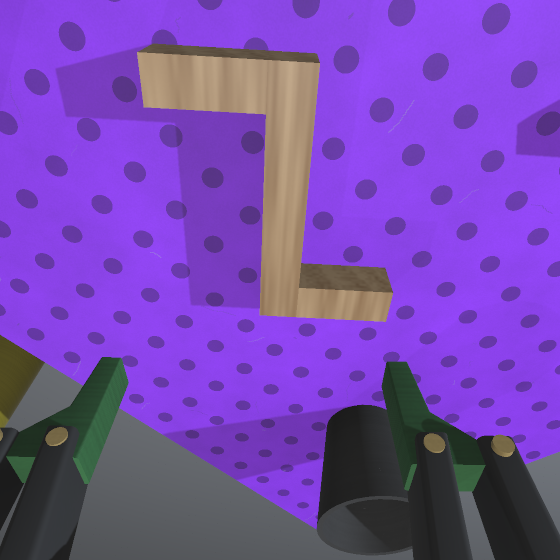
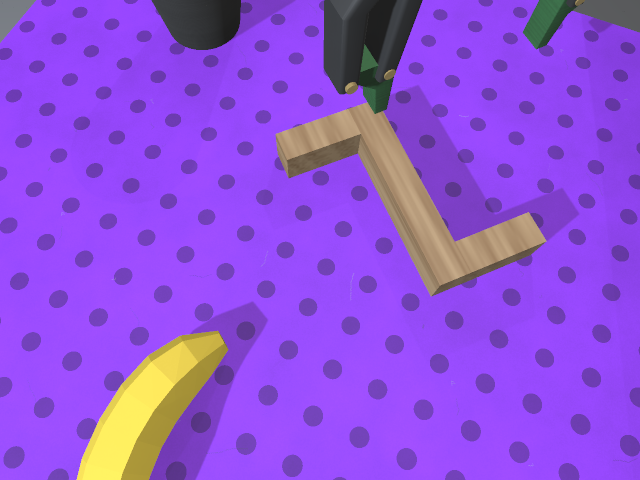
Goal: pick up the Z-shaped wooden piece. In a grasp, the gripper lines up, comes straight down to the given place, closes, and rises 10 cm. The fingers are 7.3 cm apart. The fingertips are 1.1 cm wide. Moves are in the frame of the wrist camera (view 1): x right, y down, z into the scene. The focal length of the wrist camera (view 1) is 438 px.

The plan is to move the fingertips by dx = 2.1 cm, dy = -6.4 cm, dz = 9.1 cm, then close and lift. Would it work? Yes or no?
Yes

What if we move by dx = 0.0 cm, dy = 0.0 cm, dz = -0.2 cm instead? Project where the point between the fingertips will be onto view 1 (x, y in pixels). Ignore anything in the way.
(253, 375)

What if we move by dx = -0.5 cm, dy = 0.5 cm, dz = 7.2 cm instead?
(252, 349)

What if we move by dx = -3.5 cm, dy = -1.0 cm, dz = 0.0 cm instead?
(128, 336)

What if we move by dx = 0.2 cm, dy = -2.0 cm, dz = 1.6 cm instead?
(263, 299)
